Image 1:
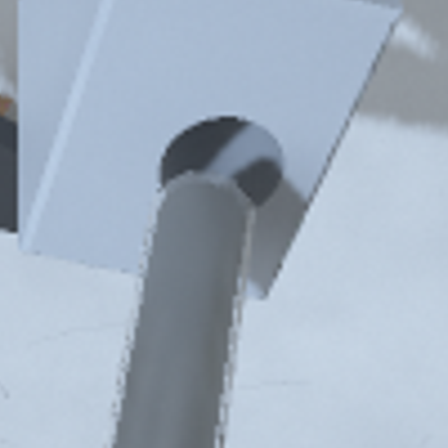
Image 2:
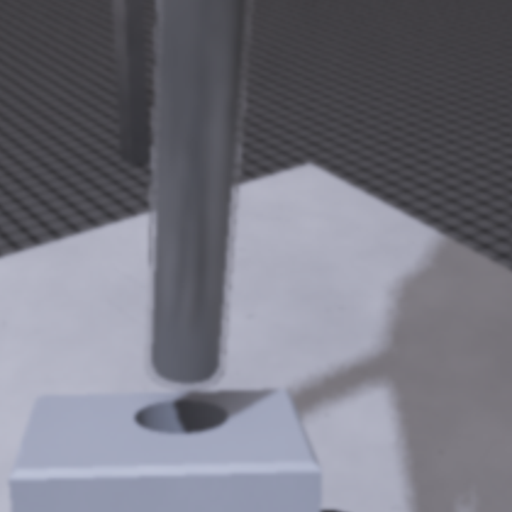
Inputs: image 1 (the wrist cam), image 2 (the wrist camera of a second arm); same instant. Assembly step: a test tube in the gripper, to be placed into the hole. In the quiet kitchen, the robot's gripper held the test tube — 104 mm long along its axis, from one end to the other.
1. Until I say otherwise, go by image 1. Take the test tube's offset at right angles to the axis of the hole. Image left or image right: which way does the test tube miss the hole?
Image left

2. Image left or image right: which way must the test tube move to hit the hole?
Image right

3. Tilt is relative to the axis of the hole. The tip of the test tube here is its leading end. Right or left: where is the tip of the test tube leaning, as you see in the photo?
right

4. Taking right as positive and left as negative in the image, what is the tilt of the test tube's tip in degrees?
10°
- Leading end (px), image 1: (203, 209)
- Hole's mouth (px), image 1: (221, 169)
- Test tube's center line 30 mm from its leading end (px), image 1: (171, 400)
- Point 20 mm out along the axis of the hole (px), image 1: (236, 285)
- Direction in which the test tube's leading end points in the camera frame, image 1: [0.18, -0.75, 0.64]
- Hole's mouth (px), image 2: (181, 416)
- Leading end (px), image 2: (184, 374)
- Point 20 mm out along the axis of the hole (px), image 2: (178, 284)
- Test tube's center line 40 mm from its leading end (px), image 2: (199, 87)
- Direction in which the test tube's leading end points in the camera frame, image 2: [-0.03, 0.88, 0.48]
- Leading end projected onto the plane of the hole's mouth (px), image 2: (185, 422)
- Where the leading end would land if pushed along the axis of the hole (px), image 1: (198, 168)
